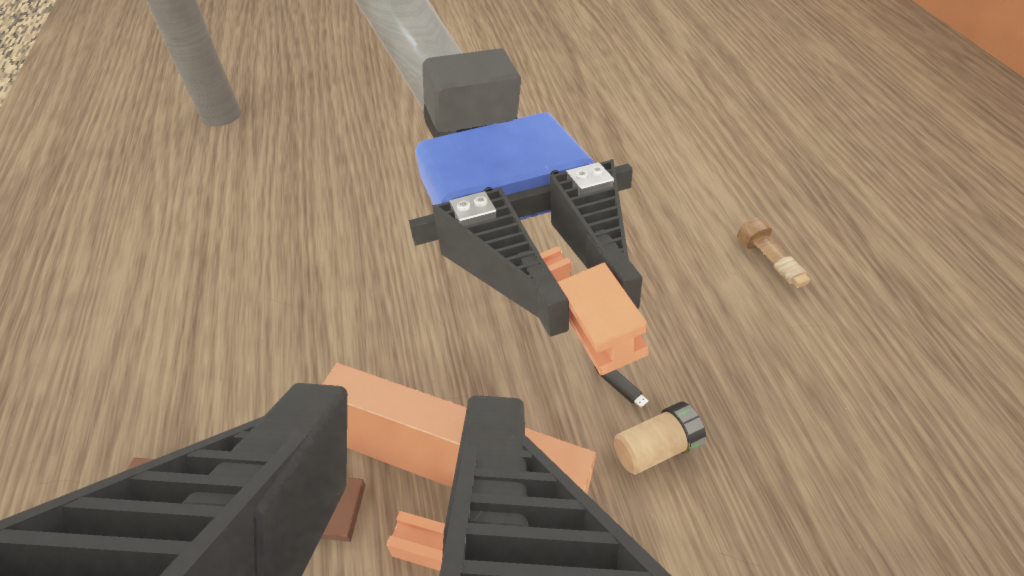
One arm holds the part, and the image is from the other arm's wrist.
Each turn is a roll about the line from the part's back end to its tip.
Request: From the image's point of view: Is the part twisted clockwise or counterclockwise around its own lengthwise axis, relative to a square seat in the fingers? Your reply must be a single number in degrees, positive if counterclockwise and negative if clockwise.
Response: 9
